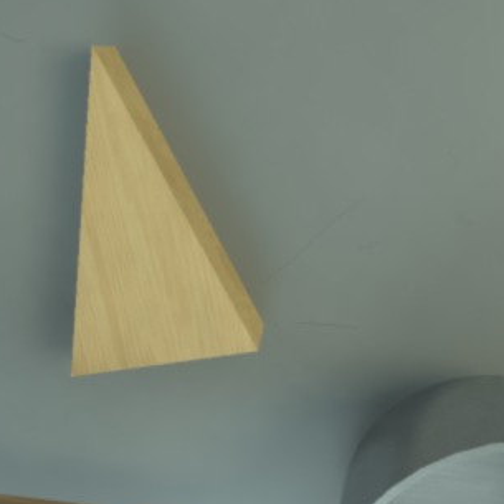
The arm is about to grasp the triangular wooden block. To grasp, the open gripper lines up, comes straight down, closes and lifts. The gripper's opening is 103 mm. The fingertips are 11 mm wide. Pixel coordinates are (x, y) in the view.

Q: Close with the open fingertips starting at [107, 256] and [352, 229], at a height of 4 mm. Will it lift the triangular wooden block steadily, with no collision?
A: No
